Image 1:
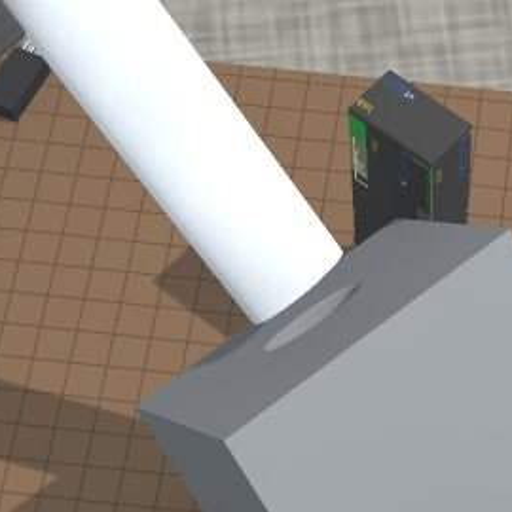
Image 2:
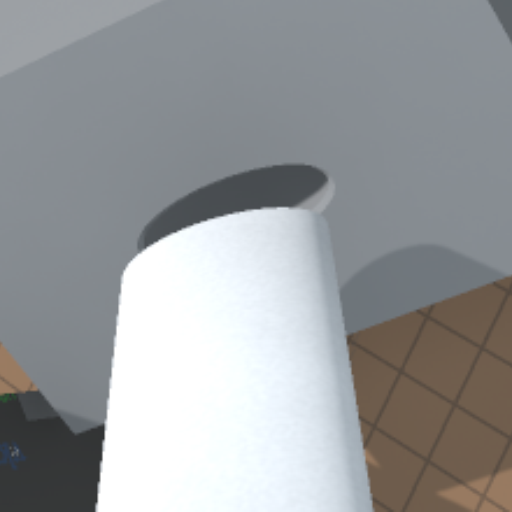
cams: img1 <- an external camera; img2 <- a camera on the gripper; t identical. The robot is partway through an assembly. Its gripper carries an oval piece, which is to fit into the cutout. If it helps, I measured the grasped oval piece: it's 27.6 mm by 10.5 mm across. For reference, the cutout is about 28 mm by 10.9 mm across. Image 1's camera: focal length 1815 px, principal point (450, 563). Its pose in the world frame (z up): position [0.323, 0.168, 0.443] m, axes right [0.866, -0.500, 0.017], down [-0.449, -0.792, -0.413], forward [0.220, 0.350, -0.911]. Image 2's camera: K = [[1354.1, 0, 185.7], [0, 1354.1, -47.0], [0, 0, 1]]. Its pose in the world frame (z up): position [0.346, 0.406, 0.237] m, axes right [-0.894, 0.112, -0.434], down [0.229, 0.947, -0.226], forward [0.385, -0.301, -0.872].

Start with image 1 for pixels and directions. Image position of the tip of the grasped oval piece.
(298, 287)
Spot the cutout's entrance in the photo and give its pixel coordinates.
(313, 316)
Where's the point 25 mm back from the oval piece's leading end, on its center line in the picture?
(236, 207)
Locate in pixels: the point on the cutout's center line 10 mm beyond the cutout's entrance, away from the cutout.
(292, 281)
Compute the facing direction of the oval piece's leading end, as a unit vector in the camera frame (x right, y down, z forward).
[0.52, 0.66, 0.54]
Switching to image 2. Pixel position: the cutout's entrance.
(234, 217)
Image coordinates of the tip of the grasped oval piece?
(224, 253)
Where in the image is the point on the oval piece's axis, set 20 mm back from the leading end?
(226, 348)
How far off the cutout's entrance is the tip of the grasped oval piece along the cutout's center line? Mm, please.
8.4 mm
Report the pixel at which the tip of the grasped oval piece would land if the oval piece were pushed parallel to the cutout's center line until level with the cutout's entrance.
(229, 212)
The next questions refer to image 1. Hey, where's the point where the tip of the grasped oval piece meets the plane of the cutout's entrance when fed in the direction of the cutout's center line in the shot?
(314, 316)
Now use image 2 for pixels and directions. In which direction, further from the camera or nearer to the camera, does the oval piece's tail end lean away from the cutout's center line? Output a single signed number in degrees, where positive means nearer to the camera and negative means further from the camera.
+8
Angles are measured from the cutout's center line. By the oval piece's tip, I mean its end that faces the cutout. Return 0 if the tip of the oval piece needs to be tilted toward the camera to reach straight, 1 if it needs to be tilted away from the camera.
0
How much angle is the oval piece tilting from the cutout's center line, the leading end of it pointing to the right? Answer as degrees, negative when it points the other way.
-5
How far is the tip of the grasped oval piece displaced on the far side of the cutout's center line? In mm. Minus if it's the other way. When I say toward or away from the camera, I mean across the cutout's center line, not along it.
-0.7
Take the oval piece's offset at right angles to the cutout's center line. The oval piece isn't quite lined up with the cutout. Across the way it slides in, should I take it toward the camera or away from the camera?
away
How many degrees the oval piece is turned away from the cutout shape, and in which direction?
11° clockwise
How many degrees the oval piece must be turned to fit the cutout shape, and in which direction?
11° counterclockwise
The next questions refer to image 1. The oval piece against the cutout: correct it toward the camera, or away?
away
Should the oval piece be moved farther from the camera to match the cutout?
Yes
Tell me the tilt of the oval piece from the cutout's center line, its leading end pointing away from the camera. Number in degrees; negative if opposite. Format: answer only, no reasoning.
+7
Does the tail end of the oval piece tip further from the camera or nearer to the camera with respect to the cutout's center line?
Nearer
